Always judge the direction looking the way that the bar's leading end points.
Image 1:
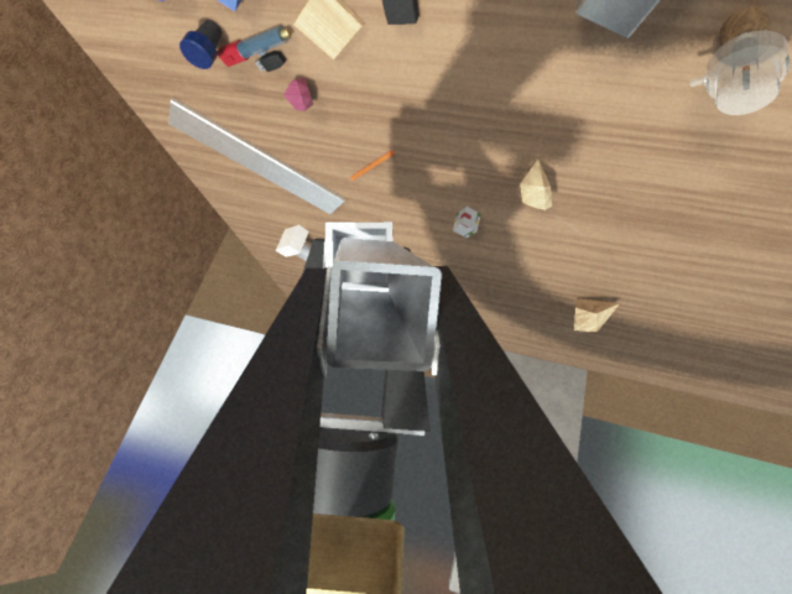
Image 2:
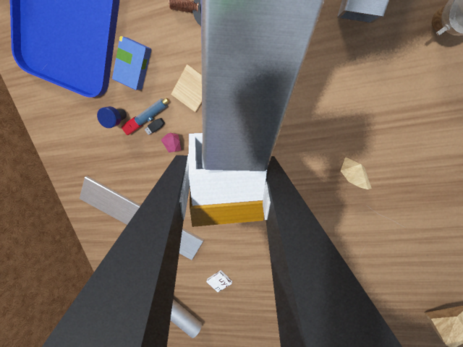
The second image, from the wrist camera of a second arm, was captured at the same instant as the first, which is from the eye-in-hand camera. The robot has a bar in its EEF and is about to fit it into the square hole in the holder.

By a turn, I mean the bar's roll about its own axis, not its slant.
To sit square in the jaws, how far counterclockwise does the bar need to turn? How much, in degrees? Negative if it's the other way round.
5
